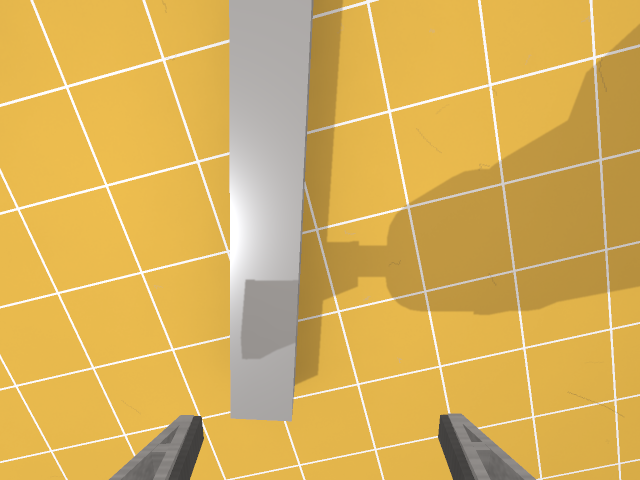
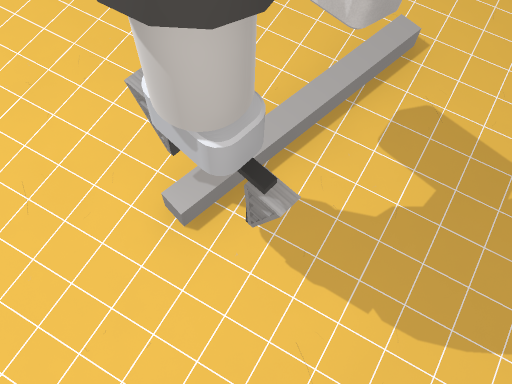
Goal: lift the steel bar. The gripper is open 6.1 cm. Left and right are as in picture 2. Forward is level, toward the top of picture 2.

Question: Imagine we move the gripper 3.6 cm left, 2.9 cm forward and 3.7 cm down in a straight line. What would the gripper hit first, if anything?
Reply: The steel bar
